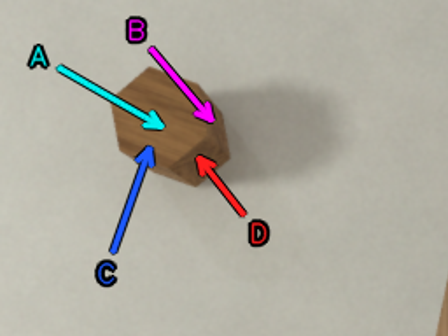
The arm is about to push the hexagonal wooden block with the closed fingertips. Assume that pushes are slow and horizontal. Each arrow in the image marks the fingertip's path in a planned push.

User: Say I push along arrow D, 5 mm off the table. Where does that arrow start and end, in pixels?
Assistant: From (242, 213) to (199, 158)

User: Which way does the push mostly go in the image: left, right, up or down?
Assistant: up

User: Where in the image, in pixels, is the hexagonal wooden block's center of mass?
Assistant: (174, 130)

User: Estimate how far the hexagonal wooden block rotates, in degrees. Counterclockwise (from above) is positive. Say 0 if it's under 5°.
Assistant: 0
